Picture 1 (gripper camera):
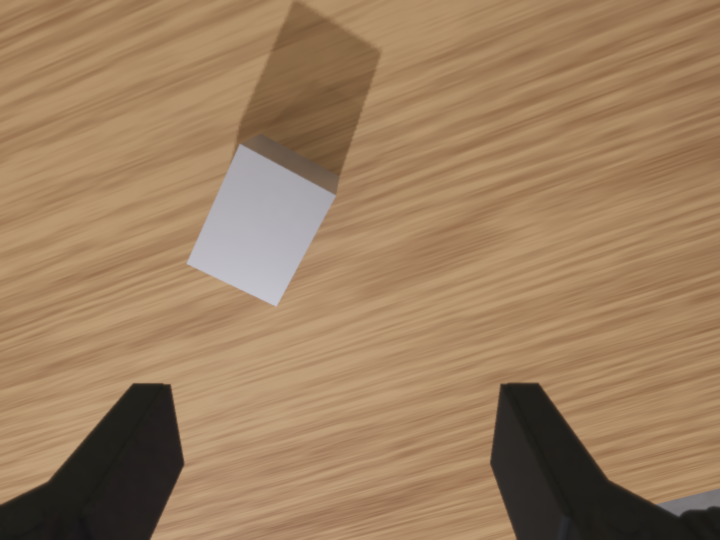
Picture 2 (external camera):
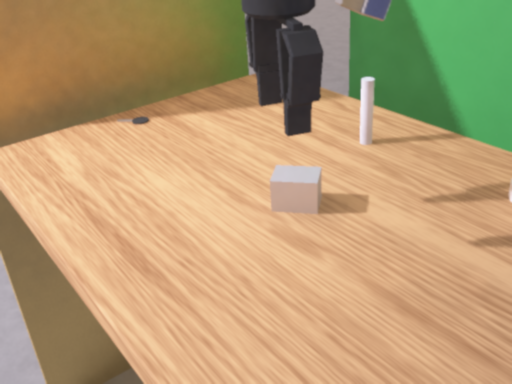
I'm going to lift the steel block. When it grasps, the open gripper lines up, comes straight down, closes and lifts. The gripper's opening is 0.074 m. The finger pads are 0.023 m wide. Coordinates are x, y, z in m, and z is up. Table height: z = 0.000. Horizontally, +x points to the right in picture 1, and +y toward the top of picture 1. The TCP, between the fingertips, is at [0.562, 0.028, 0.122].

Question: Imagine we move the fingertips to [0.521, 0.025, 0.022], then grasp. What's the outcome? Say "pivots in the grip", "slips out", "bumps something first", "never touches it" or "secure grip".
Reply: slips out
